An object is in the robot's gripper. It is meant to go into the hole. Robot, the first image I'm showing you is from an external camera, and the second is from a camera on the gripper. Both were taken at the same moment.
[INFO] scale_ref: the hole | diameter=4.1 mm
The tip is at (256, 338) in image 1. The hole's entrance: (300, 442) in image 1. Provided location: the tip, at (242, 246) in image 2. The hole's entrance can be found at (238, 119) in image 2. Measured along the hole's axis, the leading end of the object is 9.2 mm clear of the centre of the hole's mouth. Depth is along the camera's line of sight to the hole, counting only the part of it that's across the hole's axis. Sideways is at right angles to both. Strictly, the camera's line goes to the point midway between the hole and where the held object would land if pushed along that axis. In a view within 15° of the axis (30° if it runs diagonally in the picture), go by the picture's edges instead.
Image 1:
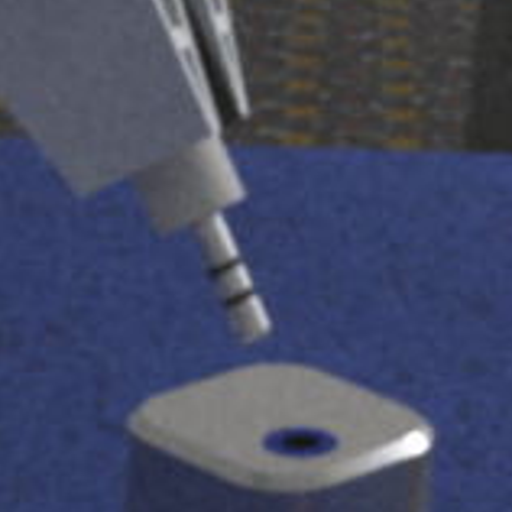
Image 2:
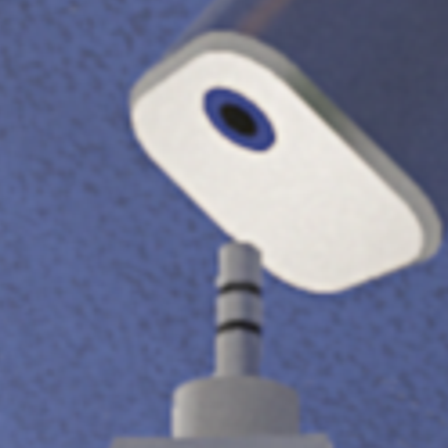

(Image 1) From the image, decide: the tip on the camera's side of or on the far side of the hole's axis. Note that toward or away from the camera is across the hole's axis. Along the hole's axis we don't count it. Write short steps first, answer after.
Image 1: tip at (256, 338), hole at (300, 442)
Image 2: tip at (242, 246), hole at (238, 119)
Let g be the gap along the axis, d the offset away from image 1's camera, and s the offset to the right in image 1
s ≈ -5.2 mm
In image 1 it looks 10.3 mm out along the axis: 0.92 g + 0.39 d = 10.3
In image 2 it looks 6.9 mm across the axis (right is positive): 0.59 d - 0.81 s = 6.9
Solving: g = 9.3 mm, d = 4.6 mm
Answer: Far side

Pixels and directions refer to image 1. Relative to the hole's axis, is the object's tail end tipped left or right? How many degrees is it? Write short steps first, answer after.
Tip at (256, 338)
20 mm back along its center line: (178, 163)
If it were straight, that would be at (268, 151)
The difference has a component of 90.5 px left
At about 9.72 px/mm, that's 90.5 / 9.72 = 9.3 mm
Its tail end leans asin(9.3 / 20) = 28° that way, so its tip points right
Answer: Left, 28°

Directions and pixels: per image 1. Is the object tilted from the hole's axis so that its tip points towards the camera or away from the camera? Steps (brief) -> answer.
If it were straight, the object would be seen about 70° from end-on
It's seen about 84° from end-on
Its tail end leans 84 - 70 = 14° away from the camera, so its tip points towards the camera
Answer: Towards
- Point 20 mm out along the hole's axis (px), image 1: (312, 254)
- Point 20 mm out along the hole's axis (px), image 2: (103, 280)
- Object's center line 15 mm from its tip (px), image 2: (237, 411)
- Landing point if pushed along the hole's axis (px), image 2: (298, 173)
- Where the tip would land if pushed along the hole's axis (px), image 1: (251, 423)

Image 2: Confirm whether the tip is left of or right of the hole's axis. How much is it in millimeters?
Right, 6.9 mm
